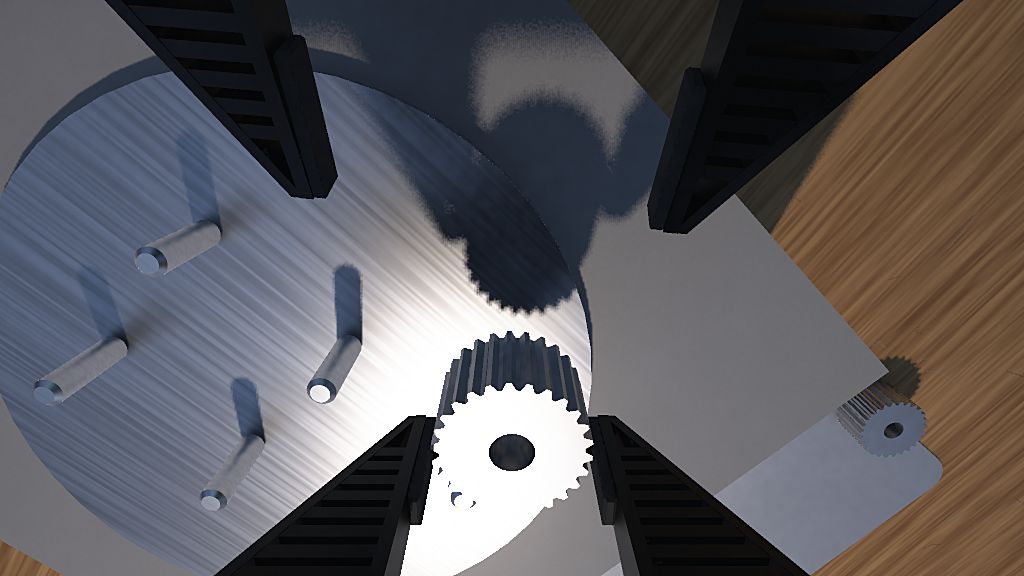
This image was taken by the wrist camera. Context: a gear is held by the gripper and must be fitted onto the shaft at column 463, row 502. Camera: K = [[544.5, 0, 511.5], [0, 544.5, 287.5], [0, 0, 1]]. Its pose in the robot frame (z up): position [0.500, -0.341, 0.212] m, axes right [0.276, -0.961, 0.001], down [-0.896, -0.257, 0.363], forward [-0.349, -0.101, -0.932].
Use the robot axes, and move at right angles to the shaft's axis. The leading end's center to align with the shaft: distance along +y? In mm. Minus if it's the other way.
+2.2
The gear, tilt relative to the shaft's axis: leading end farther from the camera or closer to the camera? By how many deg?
closer, 1 deg
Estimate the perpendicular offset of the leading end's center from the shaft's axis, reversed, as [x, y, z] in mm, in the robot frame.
[-32.4, 2.2, 0.0]
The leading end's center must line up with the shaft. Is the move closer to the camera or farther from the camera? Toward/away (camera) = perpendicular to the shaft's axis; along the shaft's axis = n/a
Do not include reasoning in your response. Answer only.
farther
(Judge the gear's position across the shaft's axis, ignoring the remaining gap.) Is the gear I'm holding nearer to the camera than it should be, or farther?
It's nearer than it should be.
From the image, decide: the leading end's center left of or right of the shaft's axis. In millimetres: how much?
right, 8.8 mm
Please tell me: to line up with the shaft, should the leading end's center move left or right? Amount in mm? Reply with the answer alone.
left, 8.8 mm
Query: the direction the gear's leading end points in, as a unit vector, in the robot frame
[0.02, 0.01, -1.00]
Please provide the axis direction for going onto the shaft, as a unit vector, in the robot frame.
[0.00, 0.00, -1.00]
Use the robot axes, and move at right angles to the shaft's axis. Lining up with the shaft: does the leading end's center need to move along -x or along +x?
-x
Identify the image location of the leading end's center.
[512, 392]
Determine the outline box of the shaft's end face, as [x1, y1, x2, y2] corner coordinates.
[454, 494, 472, 509]
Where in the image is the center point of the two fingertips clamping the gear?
[512, 427]
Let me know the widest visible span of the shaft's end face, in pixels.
18 px
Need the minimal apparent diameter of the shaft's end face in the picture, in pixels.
14 px
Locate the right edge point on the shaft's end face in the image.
[472, 502]
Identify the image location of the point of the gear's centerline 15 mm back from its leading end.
[512, 439]
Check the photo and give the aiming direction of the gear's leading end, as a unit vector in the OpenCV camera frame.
[0.00, -0.38, 0.92]
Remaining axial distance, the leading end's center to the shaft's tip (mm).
2.3 mm
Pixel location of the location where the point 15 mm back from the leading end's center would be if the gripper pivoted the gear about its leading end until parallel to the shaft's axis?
[512, 437]
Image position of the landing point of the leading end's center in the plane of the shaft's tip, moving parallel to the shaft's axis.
[512, 386]
